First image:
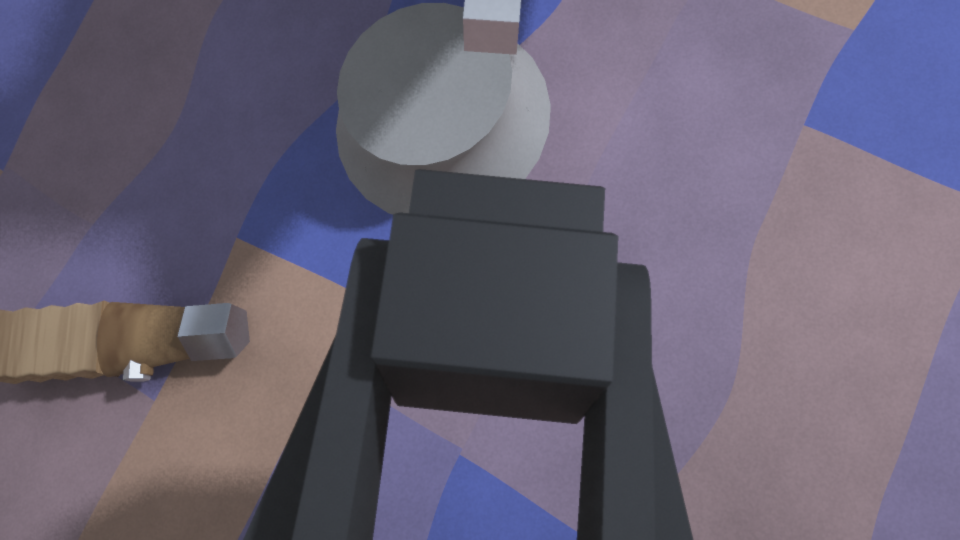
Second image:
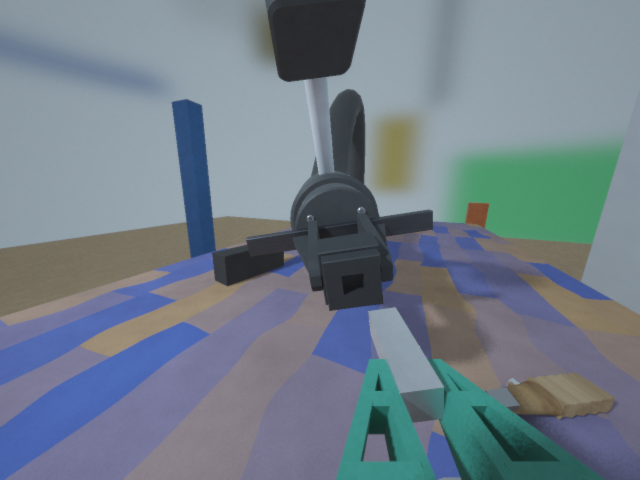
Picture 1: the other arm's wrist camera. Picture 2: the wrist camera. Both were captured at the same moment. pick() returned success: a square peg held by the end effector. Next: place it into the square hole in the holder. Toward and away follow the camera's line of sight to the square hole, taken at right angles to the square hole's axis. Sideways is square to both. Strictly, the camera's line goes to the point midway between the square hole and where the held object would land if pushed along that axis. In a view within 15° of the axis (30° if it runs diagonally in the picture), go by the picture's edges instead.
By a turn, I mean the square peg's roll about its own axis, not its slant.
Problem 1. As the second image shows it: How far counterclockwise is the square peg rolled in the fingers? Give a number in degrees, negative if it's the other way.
+9

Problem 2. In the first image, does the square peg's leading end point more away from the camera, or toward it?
toward

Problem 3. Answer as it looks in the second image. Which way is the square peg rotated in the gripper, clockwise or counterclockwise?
counterclockwise

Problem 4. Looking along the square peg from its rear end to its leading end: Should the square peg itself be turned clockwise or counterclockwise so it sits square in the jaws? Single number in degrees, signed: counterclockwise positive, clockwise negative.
-9

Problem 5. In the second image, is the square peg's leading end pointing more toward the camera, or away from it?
away
